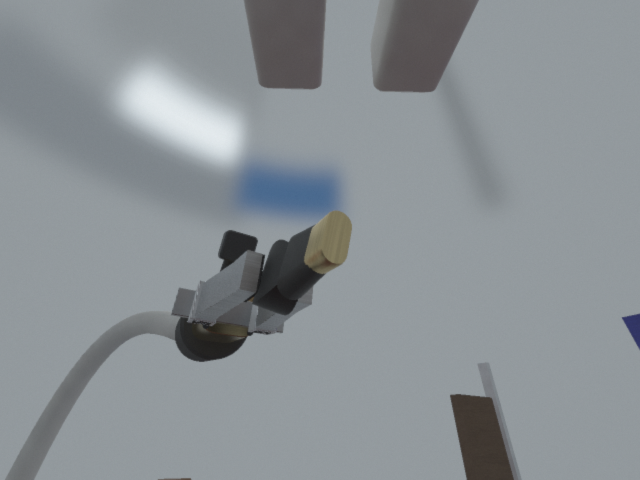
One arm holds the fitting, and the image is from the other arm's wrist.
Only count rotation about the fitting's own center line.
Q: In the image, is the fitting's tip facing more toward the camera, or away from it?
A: toward
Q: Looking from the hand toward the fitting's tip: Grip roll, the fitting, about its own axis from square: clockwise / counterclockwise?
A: counterclockwise
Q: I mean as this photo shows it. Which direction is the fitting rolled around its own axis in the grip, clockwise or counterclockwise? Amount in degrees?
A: clockwise, 8°
